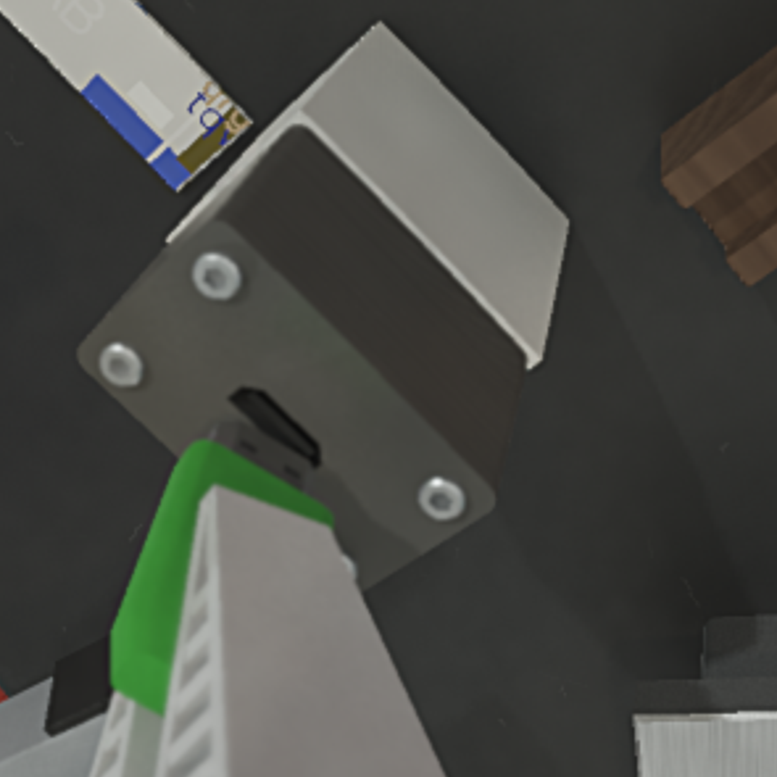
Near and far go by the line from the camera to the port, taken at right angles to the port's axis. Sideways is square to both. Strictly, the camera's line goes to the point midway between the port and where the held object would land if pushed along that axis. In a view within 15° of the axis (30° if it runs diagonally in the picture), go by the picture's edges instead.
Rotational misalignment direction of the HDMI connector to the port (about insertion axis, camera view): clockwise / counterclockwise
counterclockwise
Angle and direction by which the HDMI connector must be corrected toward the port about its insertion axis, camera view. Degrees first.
11° clockwise
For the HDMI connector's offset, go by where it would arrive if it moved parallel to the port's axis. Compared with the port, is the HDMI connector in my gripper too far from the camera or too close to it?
It's too far from the camera.
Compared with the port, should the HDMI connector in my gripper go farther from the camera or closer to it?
It should go closer to the camera.
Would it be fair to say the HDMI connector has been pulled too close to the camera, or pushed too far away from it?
pushed
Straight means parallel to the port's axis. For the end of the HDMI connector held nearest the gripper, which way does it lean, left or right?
right
